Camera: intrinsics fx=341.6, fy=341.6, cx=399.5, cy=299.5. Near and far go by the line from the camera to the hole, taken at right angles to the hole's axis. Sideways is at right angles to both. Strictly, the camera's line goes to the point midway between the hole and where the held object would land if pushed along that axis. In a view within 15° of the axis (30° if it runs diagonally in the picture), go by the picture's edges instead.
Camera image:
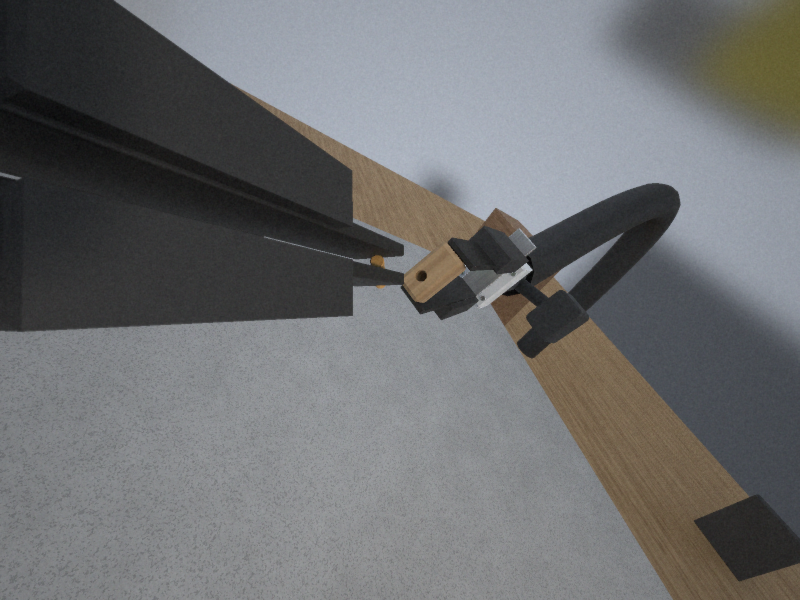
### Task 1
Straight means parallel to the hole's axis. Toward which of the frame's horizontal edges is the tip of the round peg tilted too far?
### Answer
Toward the bottom edge

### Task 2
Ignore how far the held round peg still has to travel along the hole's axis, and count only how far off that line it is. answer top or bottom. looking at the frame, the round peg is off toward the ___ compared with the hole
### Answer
bottom

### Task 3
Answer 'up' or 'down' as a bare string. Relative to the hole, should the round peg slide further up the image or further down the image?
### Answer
up

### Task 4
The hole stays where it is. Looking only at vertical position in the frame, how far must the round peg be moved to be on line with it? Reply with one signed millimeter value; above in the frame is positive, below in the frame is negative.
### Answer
+10.9 mm

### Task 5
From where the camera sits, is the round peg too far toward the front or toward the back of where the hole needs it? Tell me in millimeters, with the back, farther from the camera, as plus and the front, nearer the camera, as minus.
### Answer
+5.5 mm

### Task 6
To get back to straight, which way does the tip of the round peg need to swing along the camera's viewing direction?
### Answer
Toward the camera

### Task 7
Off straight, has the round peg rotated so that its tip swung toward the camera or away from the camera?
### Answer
Away from the camera

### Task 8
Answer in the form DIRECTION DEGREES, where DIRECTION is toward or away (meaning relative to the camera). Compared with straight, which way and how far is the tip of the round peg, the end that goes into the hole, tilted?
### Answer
away 15
